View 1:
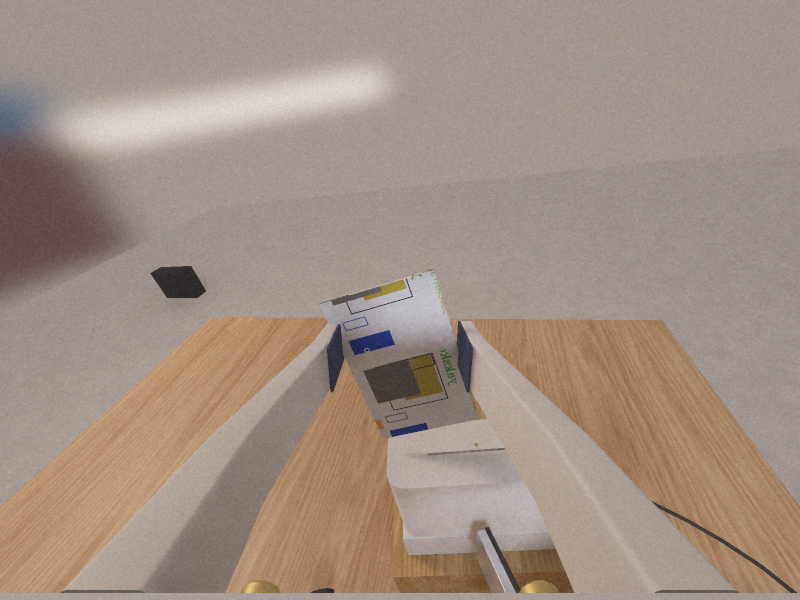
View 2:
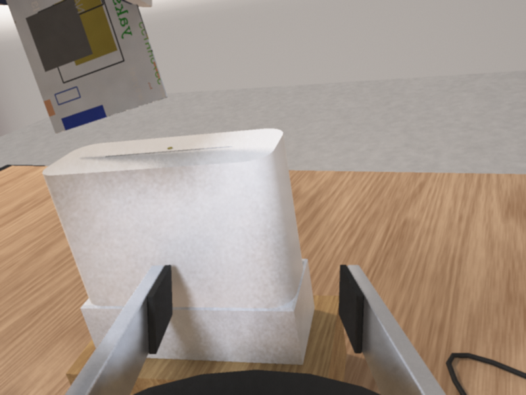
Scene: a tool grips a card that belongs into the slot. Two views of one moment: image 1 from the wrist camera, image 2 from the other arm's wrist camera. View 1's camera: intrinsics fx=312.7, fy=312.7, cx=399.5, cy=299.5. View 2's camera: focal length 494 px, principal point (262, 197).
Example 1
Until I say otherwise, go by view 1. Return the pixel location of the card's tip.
(430, 428)

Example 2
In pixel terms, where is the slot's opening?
(477, 450)

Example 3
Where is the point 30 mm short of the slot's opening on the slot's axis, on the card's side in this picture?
(476, 417)

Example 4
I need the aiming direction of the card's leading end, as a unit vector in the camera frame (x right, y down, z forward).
[0.32, 0.88, 0.36]

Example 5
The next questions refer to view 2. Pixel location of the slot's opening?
(166, 151)

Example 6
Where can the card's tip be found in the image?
(109, 116)

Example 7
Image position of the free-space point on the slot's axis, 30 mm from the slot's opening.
(147, 74)

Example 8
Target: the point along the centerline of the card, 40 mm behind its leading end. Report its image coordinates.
(74, 15)

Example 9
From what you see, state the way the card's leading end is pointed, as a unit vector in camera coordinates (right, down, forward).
[0.28, 0.94, 0.18]

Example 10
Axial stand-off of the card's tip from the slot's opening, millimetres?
14.8 mm

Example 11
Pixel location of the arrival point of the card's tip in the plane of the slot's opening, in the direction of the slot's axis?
(119, 150)

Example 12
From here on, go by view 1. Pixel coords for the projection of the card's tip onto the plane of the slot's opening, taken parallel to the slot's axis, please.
(432, 444)

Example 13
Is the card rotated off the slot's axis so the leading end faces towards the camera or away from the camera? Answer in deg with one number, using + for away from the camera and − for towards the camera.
-11

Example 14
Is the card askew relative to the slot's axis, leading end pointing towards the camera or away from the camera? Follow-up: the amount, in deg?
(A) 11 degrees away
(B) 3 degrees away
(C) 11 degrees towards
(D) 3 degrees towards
C

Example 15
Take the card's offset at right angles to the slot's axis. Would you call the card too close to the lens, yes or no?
No

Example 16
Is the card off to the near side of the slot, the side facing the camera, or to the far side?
far

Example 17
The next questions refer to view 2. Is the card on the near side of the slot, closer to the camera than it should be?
No

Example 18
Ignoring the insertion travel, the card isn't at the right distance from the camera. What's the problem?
It's too far from the camera.
